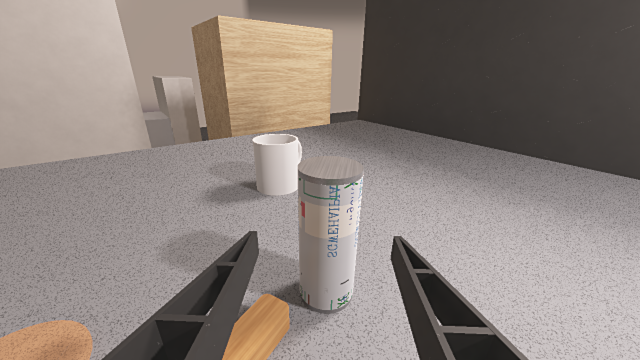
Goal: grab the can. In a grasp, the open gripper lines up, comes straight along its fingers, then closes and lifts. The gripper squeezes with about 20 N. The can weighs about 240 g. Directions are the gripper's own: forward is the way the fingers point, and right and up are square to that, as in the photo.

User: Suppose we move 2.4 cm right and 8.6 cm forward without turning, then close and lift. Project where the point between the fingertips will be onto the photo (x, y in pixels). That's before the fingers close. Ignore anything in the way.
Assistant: [357, 177]

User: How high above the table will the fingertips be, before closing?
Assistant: 12.7 cm

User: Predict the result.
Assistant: A finger hits the can on the way in.

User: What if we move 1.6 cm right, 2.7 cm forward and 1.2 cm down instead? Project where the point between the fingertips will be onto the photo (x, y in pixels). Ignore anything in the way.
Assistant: [351, 234]

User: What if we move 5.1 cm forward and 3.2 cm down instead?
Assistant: [324, 237]
